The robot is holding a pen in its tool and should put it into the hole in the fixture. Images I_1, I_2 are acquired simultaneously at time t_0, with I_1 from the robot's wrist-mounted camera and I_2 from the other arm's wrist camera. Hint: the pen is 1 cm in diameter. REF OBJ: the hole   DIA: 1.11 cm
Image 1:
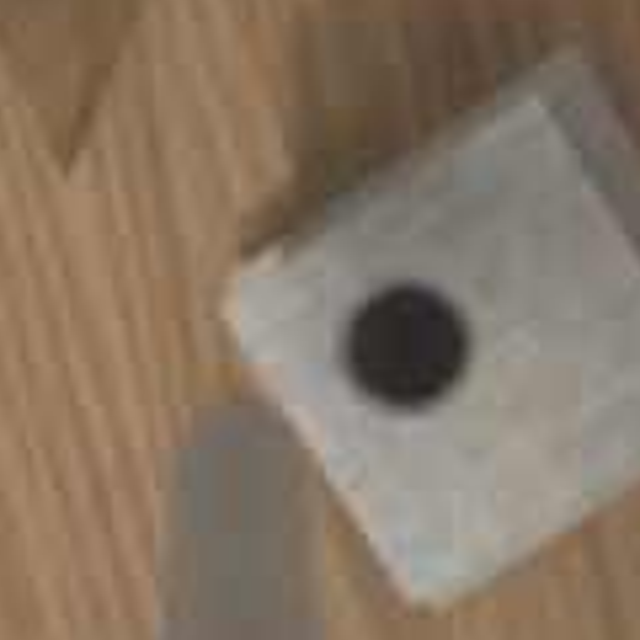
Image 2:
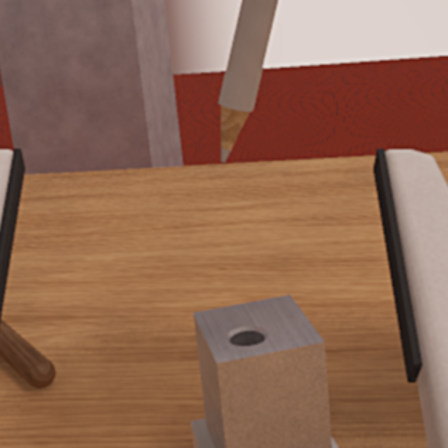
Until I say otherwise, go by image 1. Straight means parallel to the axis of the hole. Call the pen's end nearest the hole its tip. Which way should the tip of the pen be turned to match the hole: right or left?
Right
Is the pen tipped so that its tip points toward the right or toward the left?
Its tip points toward the left.
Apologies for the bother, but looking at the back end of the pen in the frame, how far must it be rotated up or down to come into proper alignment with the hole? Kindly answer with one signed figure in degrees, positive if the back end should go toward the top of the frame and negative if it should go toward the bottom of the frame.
+16°
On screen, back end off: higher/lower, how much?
Lower, 16°
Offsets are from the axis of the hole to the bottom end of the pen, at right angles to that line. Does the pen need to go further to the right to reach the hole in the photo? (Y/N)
Y
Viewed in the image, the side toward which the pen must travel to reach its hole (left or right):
Right
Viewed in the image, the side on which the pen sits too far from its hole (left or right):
Left
